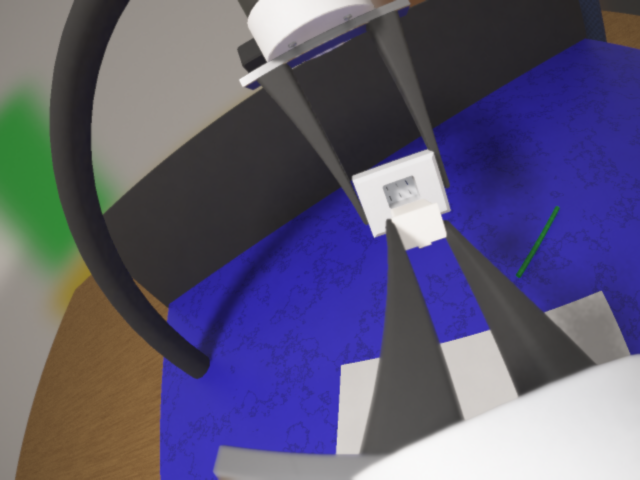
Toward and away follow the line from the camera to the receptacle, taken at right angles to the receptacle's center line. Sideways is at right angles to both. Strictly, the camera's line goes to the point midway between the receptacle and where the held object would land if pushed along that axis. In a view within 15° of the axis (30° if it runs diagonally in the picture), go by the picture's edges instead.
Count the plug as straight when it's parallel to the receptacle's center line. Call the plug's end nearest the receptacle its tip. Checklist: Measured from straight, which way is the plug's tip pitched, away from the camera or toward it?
The tip is pitched 9.4° away from the camera.
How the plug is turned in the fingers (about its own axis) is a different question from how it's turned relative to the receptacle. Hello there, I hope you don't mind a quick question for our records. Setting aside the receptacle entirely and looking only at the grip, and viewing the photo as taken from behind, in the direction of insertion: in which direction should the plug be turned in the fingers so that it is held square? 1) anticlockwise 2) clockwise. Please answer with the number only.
2
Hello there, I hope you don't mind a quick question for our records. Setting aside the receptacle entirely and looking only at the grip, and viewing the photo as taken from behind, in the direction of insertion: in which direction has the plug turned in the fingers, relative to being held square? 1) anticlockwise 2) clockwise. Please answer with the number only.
1
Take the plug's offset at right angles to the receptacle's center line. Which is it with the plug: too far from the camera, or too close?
Too far from the camera, 7 mm.
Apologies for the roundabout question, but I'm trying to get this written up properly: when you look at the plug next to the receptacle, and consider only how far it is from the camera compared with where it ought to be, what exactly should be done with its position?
Move it closer to the camera
